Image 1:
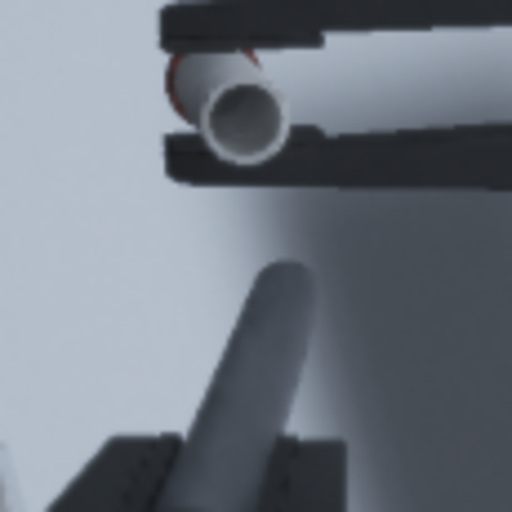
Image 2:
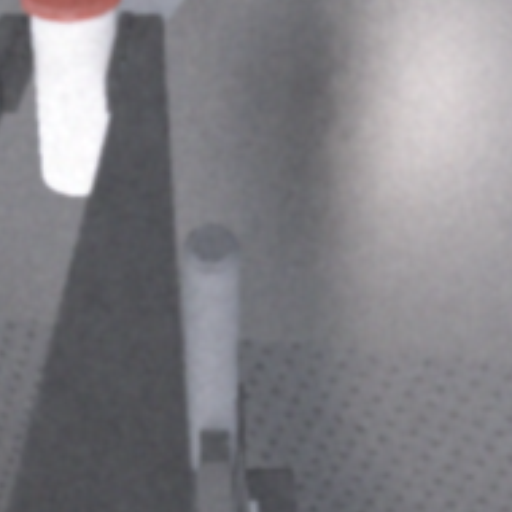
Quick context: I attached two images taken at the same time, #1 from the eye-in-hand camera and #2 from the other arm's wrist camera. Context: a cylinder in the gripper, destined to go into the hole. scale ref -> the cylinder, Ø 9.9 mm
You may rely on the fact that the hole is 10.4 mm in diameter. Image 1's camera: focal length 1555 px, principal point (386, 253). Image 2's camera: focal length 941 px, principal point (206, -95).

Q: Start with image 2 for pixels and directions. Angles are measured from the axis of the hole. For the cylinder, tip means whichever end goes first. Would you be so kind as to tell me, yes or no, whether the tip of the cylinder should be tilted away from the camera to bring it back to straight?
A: Yes
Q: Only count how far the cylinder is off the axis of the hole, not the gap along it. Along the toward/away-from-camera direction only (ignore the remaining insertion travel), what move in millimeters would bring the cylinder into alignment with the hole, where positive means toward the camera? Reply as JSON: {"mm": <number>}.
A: {"mm": -5.4}
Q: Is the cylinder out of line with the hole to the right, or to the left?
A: right
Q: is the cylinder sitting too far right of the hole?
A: yes
